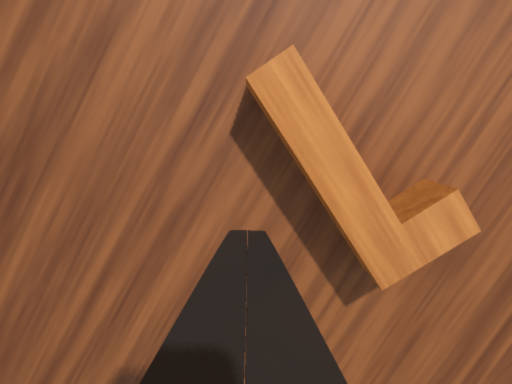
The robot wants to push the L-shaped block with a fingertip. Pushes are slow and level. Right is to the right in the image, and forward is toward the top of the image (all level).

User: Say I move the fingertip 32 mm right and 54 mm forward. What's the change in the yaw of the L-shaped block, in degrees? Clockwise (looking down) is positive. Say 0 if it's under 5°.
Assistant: 30

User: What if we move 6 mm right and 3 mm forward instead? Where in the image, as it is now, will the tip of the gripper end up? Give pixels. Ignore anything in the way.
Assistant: (262, 226)

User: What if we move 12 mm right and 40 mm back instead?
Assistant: (275, 321)

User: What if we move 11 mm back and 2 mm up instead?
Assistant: (247, 260)

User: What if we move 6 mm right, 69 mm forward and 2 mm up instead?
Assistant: (262, 61)
